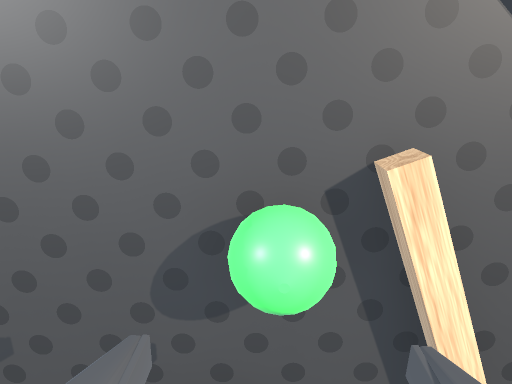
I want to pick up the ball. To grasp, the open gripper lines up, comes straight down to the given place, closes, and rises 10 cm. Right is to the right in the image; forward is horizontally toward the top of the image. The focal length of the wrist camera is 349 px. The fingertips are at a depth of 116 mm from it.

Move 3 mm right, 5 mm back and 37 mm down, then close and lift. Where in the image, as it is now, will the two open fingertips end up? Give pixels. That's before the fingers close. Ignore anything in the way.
(186, 298) and (381, 305)

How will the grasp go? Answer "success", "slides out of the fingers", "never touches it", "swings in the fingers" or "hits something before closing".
never touches it

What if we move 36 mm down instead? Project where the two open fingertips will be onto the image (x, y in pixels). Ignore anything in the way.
(177, 289) and (375, 296)

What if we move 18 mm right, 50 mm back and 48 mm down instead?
(224, 362) and (393, 369)
